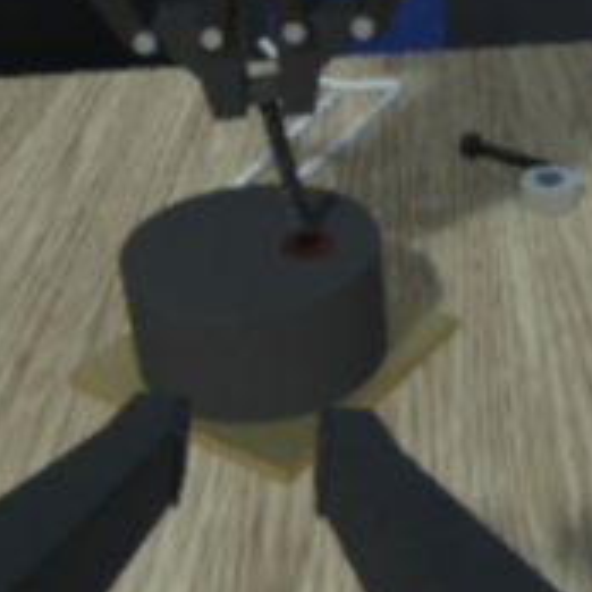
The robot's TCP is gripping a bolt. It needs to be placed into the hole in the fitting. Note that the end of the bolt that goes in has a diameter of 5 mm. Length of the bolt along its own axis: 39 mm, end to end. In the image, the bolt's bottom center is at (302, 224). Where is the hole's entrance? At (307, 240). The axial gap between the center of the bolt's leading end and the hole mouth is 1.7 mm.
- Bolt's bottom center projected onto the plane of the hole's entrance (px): (303, 230)
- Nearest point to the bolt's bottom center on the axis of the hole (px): (306, 234)
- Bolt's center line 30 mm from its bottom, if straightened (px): (290, 110)
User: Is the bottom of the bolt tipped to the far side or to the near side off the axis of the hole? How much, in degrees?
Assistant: Near side, 1°
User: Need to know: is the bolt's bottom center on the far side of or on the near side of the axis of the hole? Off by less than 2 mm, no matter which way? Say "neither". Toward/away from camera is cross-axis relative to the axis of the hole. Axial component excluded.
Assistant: Far side
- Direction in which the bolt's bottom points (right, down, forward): [0.24, 0.90, 0.35]
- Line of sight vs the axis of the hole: 61°
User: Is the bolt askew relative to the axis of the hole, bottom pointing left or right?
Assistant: Right
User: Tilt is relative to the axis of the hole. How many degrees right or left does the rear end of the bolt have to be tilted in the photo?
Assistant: 9° right.
